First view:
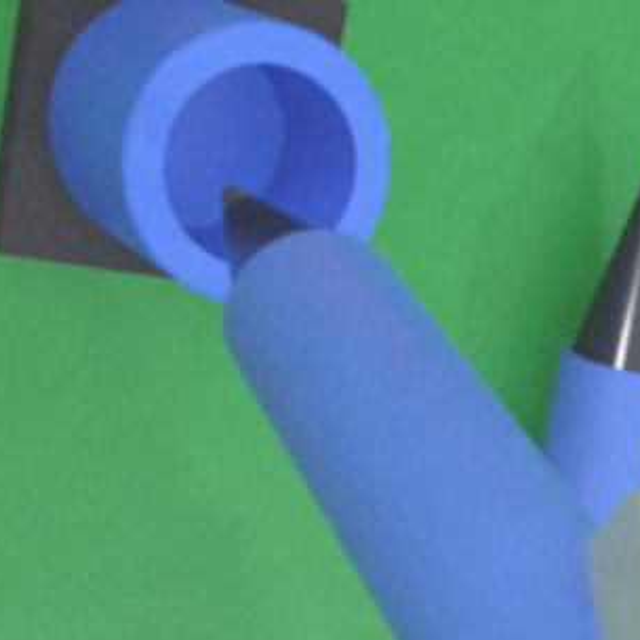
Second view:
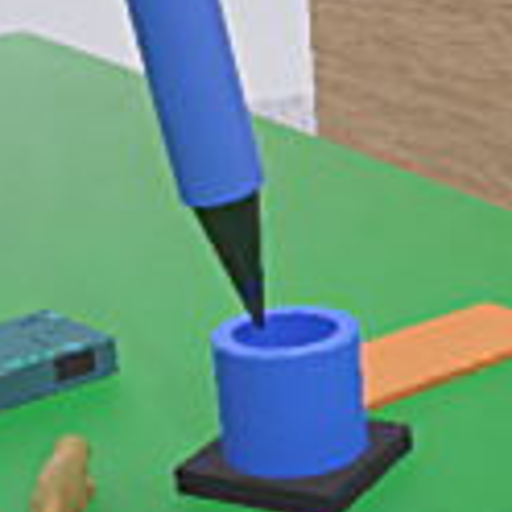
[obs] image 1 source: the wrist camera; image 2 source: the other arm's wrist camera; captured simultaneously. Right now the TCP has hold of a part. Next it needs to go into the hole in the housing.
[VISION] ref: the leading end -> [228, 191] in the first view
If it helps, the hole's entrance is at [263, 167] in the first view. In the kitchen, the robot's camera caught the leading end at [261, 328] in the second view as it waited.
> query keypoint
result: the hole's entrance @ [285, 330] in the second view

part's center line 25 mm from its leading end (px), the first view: [289, 279]
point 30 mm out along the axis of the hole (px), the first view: [373, 224]
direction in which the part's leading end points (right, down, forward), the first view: [-0.43, -0.54, 0.72]
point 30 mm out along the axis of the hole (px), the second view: [274, 199]
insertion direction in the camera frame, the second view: [0.04, 0.93, 0.36]
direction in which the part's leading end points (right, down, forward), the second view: [0.19, 0.86, 0.48]
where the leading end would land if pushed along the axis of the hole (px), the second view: [261, 333]
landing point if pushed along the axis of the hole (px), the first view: [225, 189]
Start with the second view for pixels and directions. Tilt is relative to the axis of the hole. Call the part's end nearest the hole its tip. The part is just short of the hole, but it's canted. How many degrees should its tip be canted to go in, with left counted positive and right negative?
+9.6°
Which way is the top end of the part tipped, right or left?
It's tipped left.
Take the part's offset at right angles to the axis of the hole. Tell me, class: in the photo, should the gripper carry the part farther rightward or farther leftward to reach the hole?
It should carry it farther rightward.
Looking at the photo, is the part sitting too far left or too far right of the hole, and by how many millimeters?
Too far left, 5.3 mm
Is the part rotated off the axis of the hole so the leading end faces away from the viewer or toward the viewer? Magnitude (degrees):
6.7 deg away
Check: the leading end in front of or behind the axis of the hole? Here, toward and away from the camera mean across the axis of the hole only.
in front
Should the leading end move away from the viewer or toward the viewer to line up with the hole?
away
